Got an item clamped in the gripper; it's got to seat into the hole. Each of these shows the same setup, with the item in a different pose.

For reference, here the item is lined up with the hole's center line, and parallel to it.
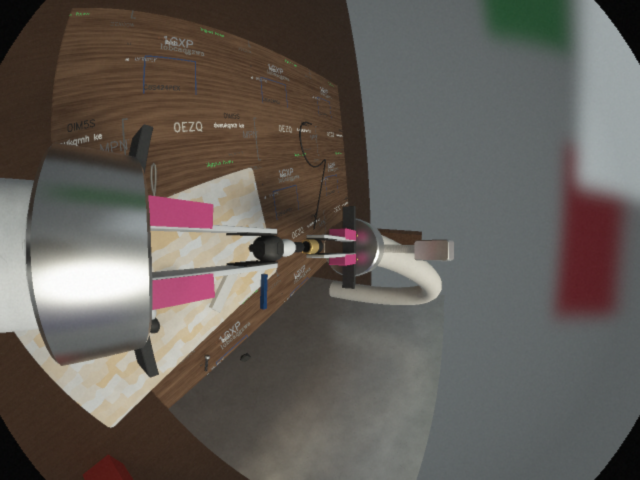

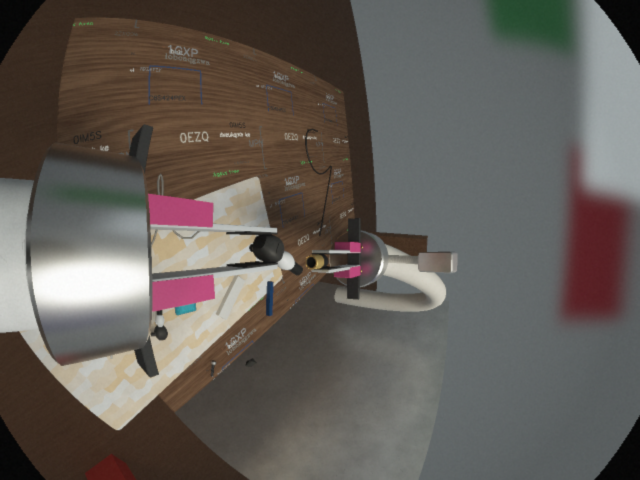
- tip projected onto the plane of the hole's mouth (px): (311,268)
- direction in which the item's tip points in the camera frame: [0.44, 0.47, 0.77]

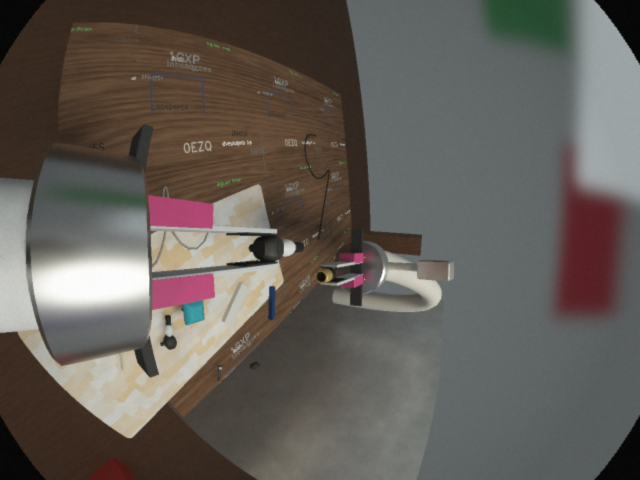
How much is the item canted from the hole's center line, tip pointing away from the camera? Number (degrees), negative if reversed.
0.0
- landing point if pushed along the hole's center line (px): (317,246)
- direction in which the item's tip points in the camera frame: [0.46, 0.00, 0.89]

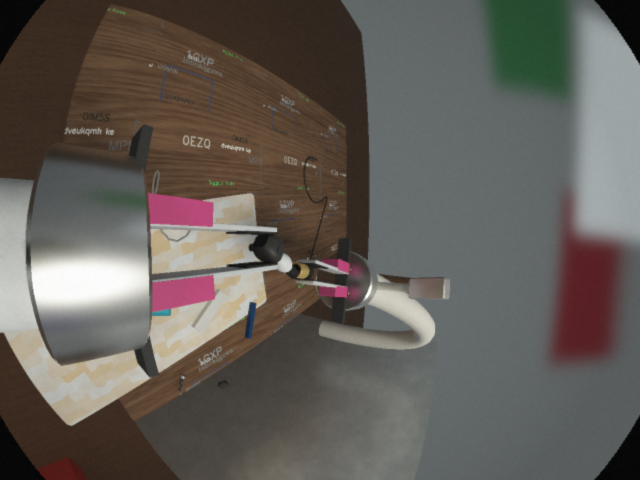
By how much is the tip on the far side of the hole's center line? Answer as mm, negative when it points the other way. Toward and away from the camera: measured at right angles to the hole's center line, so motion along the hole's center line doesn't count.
-2
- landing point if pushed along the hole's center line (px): (296,274)
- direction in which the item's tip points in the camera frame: [0.36, 0.55, 0.76]

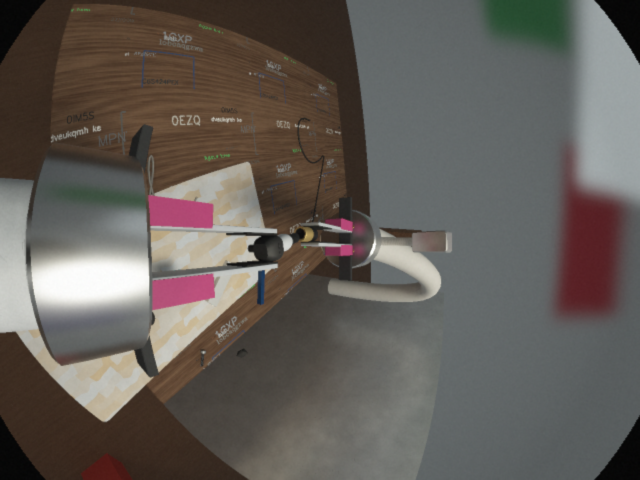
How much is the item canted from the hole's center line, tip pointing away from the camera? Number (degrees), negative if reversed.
6.9
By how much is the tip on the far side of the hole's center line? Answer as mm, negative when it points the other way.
1
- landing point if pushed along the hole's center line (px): (298,237)
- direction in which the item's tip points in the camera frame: [0.35, -0.19, 0.92]

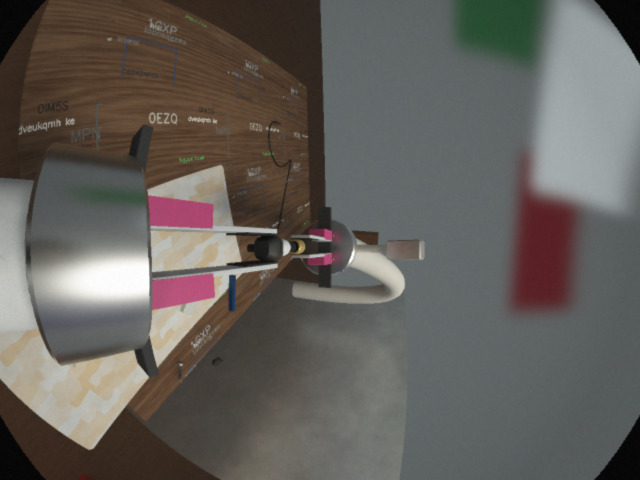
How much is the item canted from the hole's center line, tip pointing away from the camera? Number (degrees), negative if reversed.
0.0
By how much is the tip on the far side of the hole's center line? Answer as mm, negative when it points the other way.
0
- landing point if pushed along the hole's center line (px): (293,246)
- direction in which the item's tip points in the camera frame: [0.27, 0.00, 0.96]
